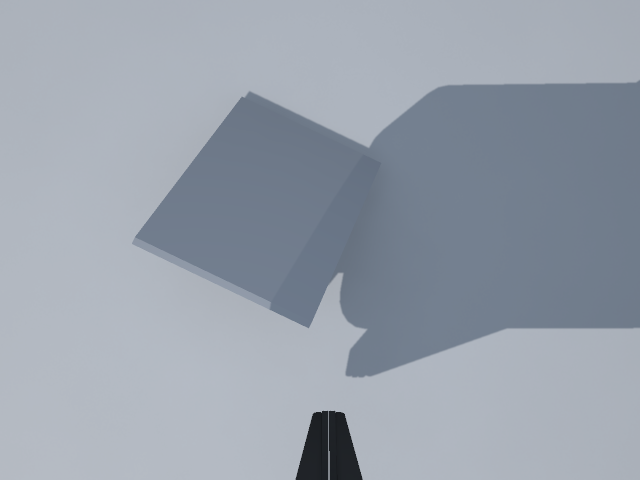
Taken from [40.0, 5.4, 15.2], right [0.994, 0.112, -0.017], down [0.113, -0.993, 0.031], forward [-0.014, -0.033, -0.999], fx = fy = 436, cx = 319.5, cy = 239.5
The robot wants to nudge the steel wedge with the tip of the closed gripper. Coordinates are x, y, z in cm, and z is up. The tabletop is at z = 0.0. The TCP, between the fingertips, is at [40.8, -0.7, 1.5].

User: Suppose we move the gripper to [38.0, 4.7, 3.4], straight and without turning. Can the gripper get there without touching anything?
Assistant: No.

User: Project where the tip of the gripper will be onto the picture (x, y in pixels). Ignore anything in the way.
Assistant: [249, 241]

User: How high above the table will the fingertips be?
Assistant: 3.4 cm
